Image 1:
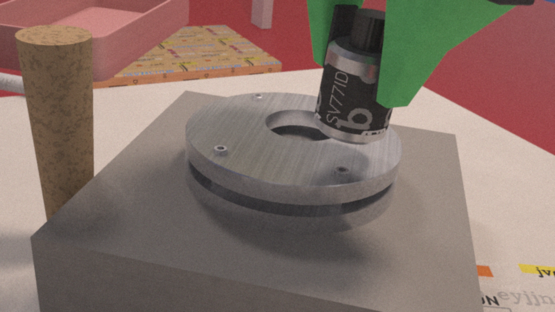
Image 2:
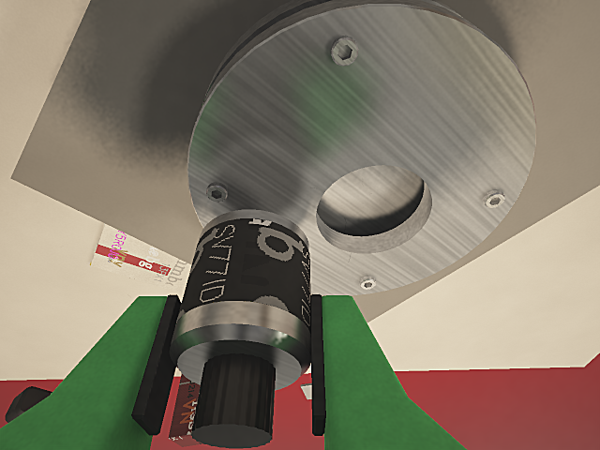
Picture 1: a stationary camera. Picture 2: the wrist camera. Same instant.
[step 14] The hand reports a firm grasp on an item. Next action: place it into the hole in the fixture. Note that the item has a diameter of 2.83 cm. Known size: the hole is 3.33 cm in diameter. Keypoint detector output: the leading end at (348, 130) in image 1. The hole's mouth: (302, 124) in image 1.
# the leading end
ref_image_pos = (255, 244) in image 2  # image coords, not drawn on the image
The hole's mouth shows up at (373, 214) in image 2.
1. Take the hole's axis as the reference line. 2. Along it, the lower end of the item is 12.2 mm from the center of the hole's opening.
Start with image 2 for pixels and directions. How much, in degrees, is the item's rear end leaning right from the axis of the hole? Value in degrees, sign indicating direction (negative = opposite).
-2.7

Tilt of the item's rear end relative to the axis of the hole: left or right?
left

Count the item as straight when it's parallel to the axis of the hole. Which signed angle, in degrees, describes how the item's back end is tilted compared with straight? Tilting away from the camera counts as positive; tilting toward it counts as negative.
+2.6°

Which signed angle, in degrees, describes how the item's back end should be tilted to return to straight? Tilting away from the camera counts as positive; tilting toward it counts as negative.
-2.6°

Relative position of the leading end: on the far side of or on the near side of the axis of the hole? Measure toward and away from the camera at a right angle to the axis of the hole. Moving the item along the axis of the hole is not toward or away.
near side

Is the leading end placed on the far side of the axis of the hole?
no

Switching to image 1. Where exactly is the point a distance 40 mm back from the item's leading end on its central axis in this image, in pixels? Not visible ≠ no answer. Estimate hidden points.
(372, 28)

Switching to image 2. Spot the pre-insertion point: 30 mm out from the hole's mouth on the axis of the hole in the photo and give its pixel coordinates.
(397, 298)

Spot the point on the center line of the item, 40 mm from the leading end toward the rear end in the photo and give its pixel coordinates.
(235, 405)

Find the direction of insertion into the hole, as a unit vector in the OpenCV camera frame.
[-0.04, -0.67, 0.74]

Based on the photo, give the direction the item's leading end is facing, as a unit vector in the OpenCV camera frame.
[0.01, -0.71, 0.71]

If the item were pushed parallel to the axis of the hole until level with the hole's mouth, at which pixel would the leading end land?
(257, 213)

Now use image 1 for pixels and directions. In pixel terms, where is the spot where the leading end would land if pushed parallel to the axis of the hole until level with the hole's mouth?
(344, 158)

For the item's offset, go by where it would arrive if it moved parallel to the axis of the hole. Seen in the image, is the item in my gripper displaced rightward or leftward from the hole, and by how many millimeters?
Rightward, 19 mm

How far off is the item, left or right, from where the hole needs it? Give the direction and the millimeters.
19 mm right
